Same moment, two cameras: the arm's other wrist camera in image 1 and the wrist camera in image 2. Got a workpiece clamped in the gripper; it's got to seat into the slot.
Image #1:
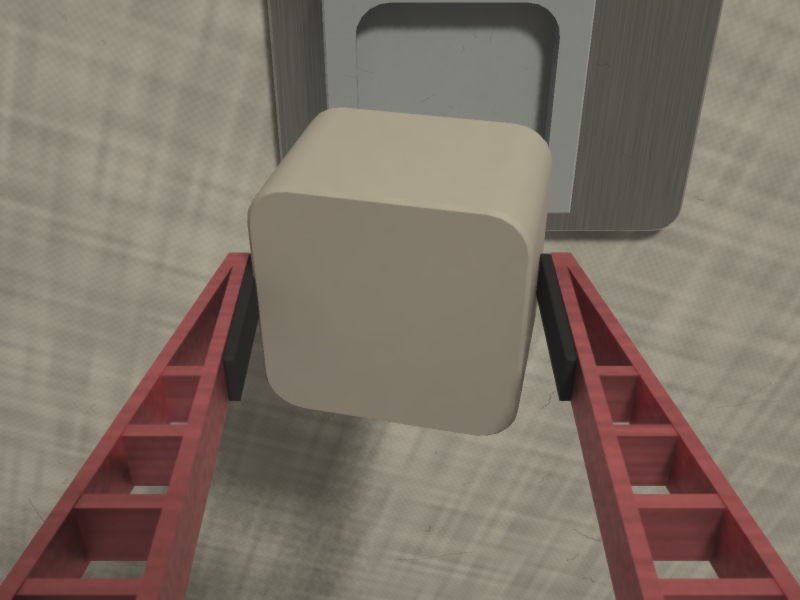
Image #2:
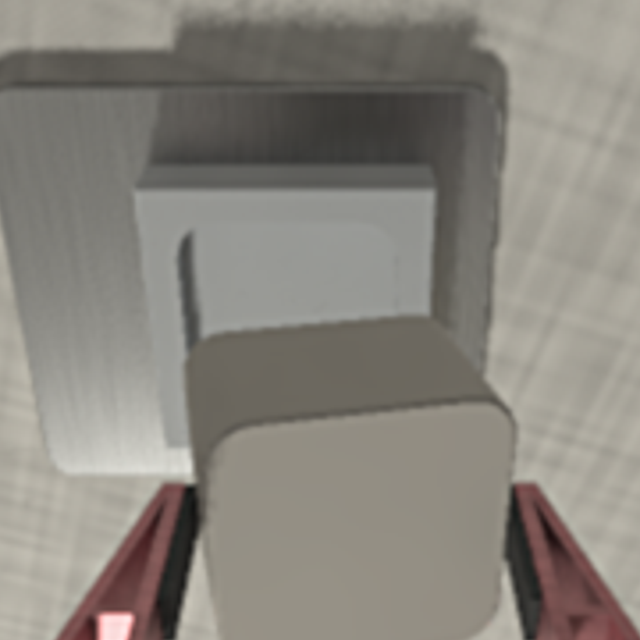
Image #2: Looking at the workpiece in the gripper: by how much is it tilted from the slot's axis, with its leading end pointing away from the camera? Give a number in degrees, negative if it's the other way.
2
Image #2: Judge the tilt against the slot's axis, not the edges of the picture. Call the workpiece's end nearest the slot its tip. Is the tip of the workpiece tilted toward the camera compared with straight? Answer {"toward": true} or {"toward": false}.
{"toward": false}
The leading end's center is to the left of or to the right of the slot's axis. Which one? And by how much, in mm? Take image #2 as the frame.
Right, 6 mm
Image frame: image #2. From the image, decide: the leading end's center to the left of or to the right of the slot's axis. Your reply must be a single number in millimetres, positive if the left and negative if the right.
-6
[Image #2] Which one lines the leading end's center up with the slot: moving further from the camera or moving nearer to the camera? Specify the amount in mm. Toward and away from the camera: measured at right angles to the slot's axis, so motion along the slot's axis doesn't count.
Further, 2 mm
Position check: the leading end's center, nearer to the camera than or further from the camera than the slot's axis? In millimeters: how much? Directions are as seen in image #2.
Nearer, 2 mm
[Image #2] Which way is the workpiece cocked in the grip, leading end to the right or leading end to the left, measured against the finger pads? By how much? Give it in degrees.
Left, 13 deg
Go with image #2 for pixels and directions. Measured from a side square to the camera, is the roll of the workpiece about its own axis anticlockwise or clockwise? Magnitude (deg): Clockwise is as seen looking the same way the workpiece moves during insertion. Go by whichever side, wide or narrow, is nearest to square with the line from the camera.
Clockwise, 19 deg
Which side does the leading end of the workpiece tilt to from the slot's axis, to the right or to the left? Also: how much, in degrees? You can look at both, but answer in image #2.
Left, 13 deg
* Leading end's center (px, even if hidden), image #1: (425, 224)
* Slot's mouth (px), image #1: (455, 101)
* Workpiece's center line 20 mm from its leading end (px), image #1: (394, 301)
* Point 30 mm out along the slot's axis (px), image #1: (464, 176)
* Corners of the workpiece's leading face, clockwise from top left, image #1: (309, 106), (552, 129), (531, 331), (321, 303)
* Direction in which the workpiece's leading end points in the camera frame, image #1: [0.23, -0.56, 0.80]
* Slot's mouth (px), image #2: (289, 329)
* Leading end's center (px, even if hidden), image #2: (321, 444)
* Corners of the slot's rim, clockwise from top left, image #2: (172, 223), (399, 223), (393, 423), (193, 423)
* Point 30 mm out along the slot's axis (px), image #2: (279, 412)
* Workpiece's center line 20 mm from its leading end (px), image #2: (356, 525)
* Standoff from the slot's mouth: 42 mm
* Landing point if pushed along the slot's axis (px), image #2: (327, 320)
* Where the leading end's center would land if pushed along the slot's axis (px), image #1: (420, 110)
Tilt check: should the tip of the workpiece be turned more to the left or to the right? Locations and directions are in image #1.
left
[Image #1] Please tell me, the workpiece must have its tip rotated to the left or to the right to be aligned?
To the left.
